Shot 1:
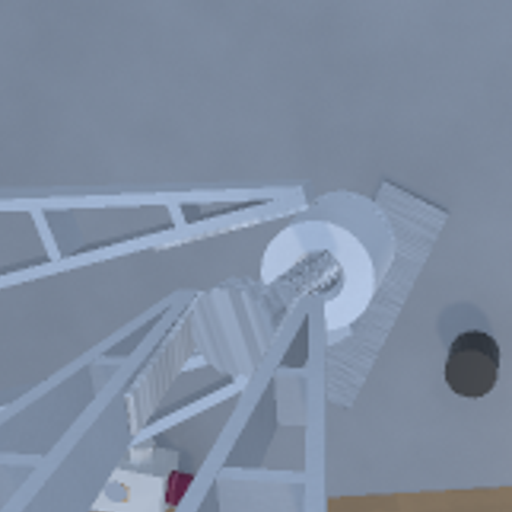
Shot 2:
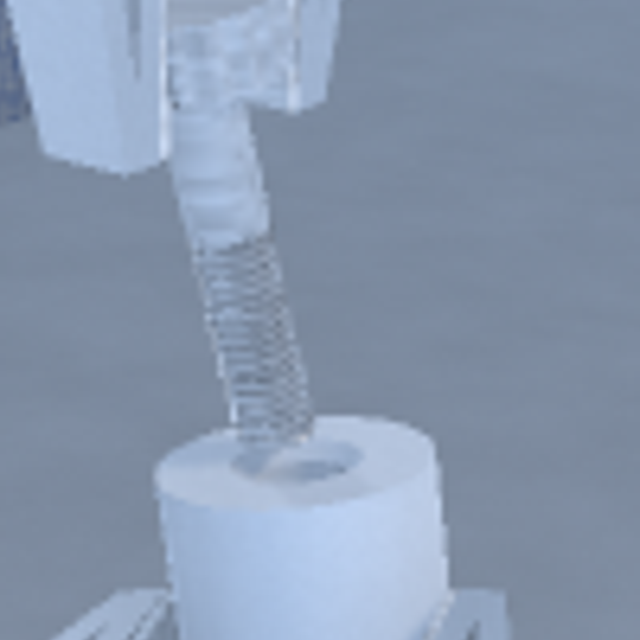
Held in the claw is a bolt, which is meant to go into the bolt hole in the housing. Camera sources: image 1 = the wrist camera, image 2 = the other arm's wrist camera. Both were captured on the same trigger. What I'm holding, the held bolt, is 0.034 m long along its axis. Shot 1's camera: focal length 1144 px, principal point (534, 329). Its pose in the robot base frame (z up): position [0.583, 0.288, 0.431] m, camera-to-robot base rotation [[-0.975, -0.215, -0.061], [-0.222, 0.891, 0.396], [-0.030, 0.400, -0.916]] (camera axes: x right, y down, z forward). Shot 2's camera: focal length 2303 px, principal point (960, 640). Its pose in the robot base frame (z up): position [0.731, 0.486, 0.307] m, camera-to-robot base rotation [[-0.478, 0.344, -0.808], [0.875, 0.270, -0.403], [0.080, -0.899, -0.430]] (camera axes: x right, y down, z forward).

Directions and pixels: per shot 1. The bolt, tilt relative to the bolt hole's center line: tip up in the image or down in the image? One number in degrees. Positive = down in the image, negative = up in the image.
-2
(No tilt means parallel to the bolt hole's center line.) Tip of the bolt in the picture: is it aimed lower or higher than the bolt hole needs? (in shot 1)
higher
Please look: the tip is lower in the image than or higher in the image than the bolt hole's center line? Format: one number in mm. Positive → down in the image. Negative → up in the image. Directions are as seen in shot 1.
-2.5
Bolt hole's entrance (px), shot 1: (317, 276)
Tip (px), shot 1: (324, 265)
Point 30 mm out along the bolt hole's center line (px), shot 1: (275, 331)
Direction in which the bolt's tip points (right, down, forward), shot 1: [0.24, -0.34, 0.91]
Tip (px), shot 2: (277, 432)
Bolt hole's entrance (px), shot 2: (297, 460)
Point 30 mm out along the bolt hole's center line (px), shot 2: (245, 56)
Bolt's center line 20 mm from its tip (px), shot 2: (220, 189)
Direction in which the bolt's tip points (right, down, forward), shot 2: [0.03, 0.80, 0.59]
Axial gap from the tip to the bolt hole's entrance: 1.4 mm
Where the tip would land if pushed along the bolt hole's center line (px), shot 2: (279, 450)
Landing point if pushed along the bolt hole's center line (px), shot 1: (326, 263)
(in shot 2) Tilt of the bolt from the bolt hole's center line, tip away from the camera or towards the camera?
Away
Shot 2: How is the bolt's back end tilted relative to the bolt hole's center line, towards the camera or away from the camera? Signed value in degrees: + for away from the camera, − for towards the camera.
-11
